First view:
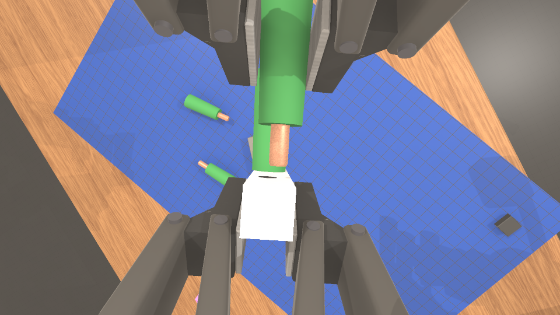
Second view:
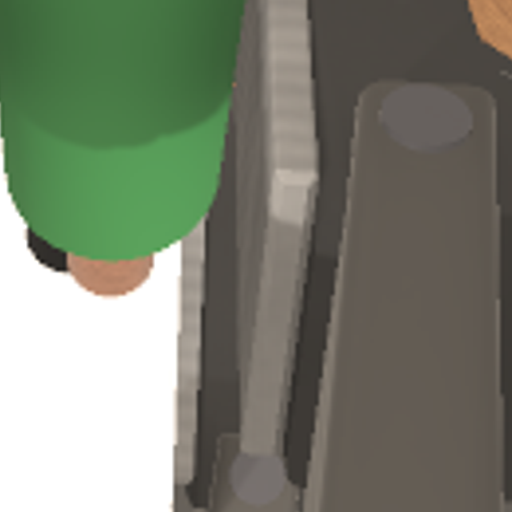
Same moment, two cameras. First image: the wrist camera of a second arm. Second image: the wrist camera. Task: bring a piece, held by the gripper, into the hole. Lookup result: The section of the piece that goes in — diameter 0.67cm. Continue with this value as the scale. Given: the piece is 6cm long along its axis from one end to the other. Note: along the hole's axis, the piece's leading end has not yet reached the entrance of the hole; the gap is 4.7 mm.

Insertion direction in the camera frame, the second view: [-0.04, 0.67, 0.74]
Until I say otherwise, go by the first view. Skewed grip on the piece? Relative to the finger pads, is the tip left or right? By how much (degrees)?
Right, 2°
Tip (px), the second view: (110, 263)
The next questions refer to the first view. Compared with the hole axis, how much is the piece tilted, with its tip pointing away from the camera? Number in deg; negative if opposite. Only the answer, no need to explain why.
-1
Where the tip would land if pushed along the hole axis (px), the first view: (277, 179)
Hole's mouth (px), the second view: (69, 233)
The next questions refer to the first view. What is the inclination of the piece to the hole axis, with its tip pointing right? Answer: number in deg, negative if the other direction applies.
1
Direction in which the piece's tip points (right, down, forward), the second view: [-0.03, 0.68, 0.73]
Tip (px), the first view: (278, 166)
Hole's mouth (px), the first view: (267, 177)
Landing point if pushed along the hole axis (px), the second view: (109, 292)
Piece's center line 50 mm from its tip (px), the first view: (285, 23)
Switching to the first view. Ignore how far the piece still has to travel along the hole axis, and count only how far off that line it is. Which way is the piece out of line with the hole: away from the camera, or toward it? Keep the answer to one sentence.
It is out of line toward the camera.
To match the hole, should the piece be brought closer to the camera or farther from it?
Farther
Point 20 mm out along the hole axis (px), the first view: (271, 123)
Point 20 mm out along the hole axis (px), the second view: (72, 98)
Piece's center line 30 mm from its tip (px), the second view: (114, 41)
